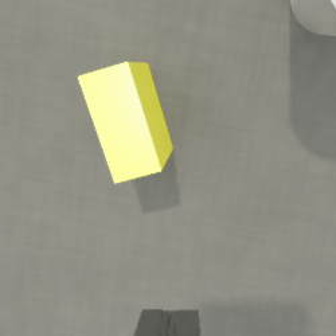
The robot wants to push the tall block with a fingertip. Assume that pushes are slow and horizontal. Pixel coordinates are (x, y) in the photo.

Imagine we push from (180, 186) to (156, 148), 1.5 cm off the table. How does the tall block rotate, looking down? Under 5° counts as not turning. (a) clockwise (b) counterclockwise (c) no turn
c
